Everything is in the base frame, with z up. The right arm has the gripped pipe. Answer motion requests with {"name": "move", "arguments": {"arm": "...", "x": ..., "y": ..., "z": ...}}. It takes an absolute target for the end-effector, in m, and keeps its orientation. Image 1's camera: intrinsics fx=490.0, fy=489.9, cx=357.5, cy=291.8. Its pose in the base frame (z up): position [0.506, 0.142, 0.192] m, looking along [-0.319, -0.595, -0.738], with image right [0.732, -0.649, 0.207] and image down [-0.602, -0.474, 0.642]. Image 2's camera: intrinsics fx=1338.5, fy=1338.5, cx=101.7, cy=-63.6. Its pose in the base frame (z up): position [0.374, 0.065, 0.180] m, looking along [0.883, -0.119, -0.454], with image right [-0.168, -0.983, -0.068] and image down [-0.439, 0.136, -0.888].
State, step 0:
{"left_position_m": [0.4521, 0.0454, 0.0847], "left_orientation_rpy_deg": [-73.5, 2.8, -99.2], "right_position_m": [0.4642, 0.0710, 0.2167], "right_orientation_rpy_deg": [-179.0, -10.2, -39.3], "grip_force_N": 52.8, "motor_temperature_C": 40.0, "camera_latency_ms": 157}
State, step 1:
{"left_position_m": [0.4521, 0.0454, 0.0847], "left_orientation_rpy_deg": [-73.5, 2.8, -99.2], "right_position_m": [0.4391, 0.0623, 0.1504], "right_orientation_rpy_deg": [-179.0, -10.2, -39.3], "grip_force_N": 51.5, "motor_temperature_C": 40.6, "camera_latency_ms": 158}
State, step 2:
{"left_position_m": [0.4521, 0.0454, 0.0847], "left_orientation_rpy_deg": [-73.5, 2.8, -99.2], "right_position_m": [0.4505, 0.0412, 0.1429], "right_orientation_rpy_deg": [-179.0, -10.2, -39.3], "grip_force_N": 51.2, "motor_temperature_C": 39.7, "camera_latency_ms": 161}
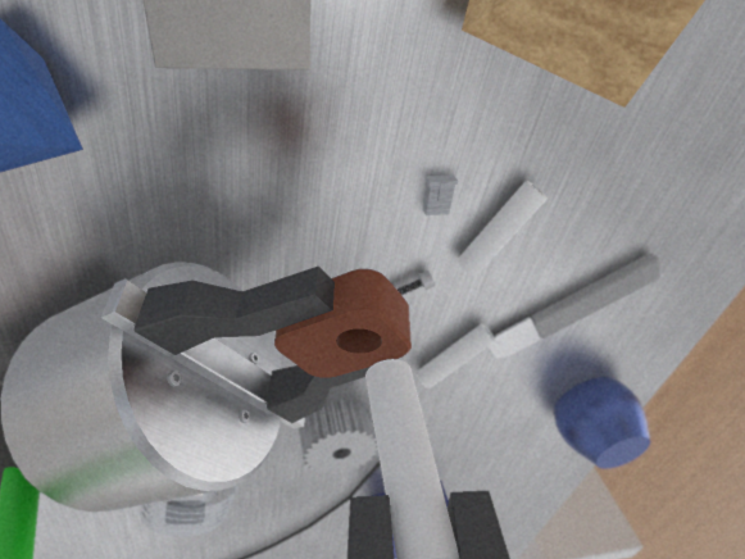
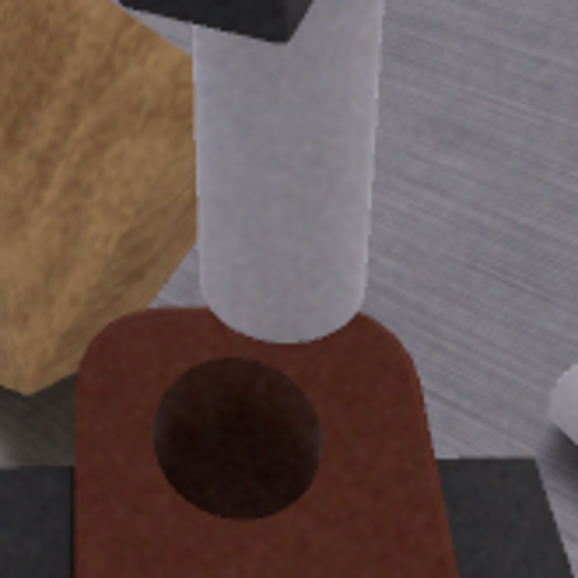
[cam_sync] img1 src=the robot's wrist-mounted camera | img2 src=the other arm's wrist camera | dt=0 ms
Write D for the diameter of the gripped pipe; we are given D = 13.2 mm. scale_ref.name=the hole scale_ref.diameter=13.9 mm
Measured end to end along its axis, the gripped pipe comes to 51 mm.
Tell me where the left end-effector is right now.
[0.4521, 0.0454, 0.0847]
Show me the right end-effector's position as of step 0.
[0.4642, 0.0710, 0.2167]
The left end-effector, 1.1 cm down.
{"name": "move", "arguments": {"arm": "left", "x": 0.4521, "y": 0.0454, "z": 0.0737}}
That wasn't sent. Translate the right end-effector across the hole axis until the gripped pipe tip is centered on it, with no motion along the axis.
{"name": "move", "arguments": {"arm": "right", "x": 0.4439, "y": 0.0461, "z": 0.1409}}
